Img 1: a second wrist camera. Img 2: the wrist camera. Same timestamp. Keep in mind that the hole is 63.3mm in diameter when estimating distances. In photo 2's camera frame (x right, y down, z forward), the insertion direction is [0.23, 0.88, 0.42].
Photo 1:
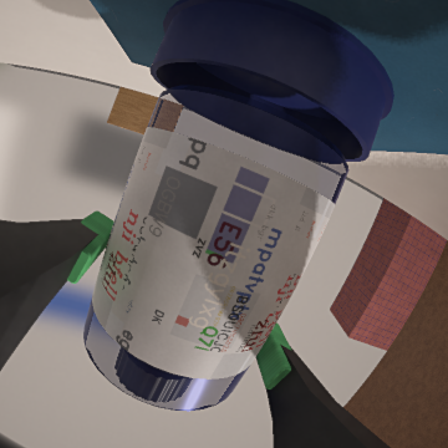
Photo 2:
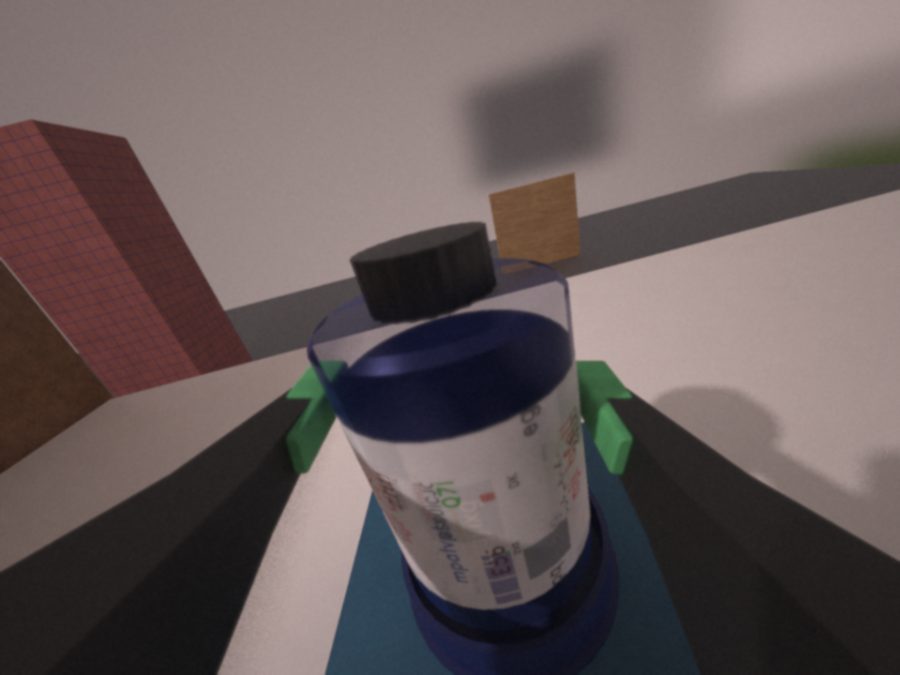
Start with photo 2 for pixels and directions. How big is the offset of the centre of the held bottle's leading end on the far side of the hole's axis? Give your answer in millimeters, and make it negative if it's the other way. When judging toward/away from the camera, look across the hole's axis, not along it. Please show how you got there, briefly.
Photo 2: leading end at x=497, y=526, hole at x=499, y=525
Photo 1: leading end at x=256, y=126, hole at x=258, y=114
Let g be the gap along the axis, d the offset away from photo 2's camera, and s the offset to the right in photo 2
s ≈ -0.7 mm
In photo 2 it looks -0.3 mm out along the axis: 0.59 g + 0.81 d = -0.3
In photo 1 it looks 3.4 mm out along the axis: 0.97 g + 0.22 d - 0.01 s = 3.4
Solving: g = 4.3 mm, d = -3.5 mm
Final answer: -3.5
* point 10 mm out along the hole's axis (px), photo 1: x=246, y=145
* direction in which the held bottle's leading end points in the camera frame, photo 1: [0.35, -0.90, -0.26]
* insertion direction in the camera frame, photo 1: [0.35, -0.90, -0.27]
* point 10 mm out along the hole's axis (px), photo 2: x=493, y=504
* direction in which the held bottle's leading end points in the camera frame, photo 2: [0.23, 0.87, 0.43]
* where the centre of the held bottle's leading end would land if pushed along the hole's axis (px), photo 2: x=499, y=535
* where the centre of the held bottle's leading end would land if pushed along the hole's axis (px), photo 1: x=262, y=113
